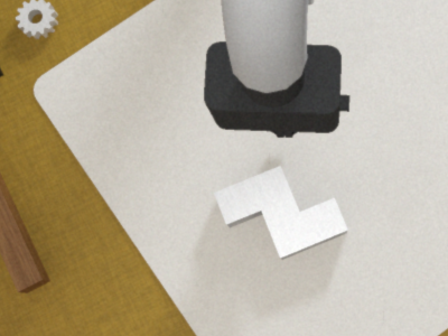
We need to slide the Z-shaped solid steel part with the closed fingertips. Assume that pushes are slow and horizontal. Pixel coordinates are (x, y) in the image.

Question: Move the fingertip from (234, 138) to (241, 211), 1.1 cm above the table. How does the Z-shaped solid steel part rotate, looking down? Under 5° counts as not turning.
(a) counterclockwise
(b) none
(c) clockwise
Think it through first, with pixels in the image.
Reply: In the image, it goes mostly down.
The center of mass is at (281, 213).
The push's line passes left of the center of mass.
Pushing down, left of the center of mass, turns it counterclockwise.
Answer: a
